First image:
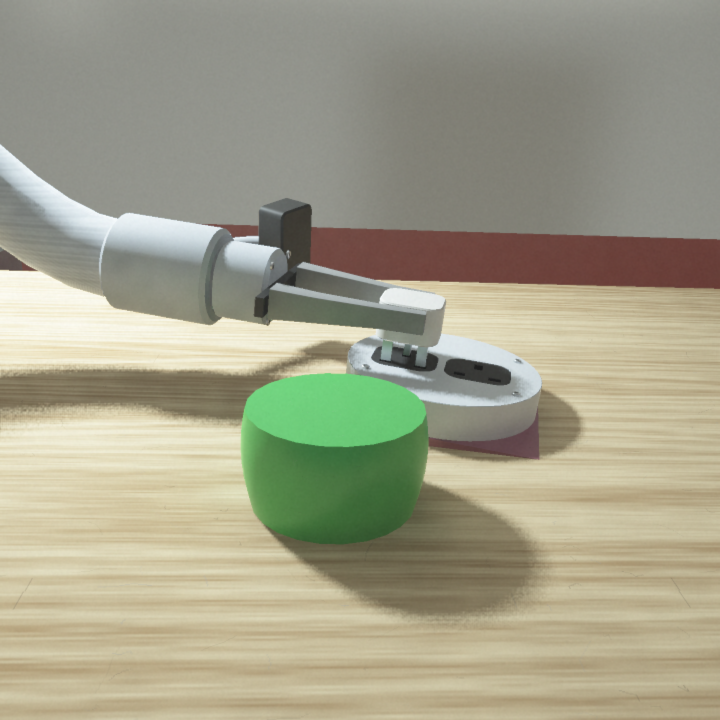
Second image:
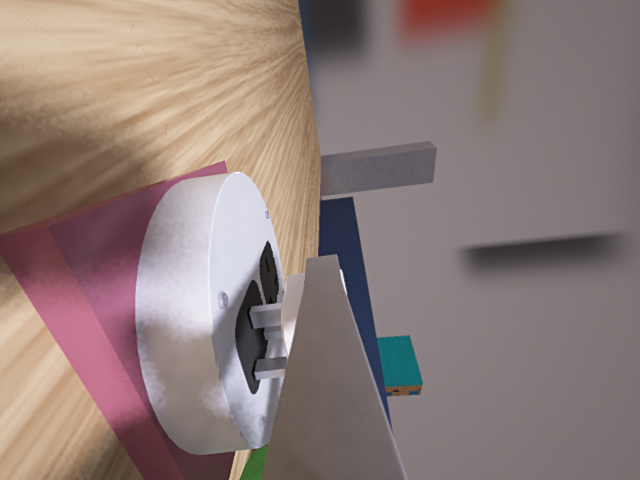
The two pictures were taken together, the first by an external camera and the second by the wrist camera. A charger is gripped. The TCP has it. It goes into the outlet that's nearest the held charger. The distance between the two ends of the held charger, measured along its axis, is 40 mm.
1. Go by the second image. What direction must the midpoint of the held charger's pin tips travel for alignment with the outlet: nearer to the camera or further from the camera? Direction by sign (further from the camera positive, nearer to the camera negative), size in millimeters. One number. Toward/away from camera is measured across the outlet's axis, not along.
0
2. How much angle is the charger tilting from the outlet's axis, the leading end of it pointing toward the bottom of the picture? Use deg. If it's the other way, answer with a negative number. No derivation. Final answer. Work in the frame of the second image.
0
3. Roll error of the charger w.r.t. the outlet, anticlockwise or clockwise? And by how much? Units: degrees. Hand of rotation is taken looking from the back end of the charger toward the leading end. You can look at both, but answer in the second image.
0°
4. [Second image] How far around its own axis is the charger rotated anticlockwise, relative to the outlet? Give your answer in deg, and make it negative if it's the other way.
0
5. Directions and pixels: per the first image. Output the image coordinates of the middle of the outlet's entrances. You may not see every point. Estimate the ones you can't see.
[405, 358]
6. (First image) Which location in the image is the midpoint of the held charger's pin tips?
[405, 357]
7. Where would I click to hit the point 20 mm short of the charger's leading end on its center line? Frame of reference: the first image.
[409, 328]
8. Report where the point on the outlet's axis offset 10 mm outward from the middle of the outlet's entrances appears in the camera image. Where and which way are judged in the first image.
[407, 343]
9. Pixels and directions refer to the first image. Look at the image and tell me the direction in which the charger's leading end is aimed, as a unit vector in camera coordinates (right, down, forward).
[-0.12, 0.93, 0.36]
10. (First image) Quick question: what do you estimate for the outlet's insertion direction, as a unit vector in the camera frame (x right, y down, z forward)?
[-0.12, 0.93, 0.36]
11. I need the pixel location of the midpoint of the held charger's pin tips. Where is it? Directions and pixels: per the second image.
[255, 332]
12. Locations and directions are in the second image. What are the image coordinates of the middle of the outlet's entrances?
[254, 332]
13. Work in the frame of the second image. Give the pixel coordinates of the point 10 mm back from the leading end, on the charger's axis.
[279, 329]
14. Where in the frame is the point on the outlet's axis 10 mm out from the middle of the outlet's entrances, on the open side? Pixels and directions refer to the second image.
[278, 329]
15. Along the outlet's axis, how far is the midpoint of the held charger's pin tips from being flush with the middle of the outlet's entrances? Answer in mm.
0 mm
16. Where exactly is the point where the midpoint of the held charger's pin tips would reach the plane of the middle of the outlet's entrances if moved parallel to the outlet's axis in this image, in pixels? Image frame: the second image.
[254, 332]
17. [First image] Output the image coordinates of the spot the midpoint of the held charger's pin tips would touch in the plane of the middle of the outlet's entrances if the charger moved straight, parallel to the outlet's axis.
[405, 358]
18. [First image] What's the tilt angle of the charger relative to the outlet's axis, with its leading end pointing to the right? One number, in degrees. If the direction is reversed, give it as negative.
0
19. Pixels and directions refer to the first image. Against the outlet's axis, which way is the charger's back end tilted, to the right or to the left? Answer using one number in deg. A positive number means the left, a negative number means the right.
0
